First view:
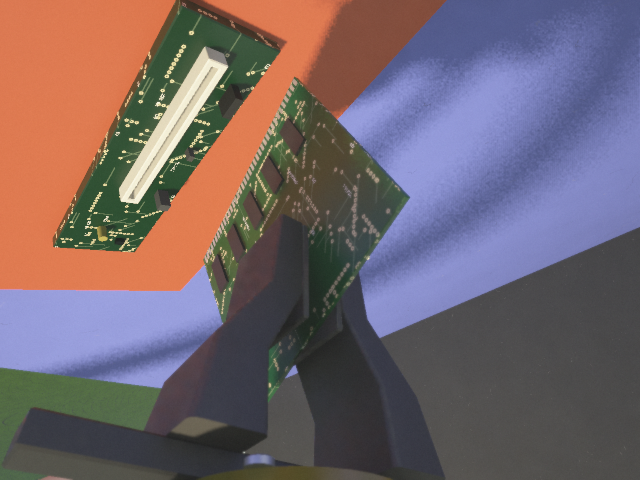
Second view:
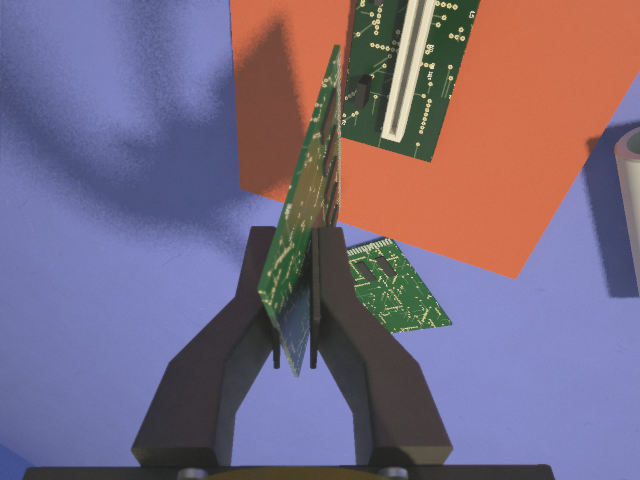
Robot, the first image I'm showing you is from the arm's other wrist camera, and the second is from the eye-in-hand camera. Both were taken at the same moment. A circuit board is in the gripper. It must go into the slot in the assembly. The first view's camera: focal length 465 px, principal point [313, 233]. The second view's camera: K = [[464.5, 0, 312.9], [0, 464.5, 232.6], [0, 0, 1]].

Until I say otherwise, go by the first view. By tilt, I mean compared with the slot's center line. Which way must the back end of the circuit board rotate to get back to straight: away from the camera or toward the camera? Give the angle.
Away from the camera, 19°
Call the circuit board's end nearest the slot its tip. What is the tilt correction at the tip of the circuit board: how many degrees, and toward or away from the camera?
19° toward the camera
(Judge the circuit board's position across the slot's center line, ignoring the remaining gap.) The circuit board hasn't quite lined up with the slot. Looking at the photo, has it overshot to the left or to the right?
It has overshot to the right.
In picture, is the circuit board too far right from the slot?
Yes
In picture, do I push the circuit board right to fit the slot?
No
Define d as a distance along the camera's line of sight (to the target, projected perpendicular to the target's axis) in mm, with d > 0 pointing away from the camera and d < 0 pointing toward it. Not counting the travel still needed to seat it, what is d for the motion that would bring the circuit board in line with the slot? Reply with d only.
13
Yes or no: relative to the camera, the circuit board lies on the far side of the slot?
No
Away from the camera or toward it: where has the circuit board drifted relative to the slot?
Toward it
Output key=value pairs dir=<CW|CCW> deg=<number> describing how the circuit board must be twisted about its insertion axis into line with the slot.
dir=CW deg=2
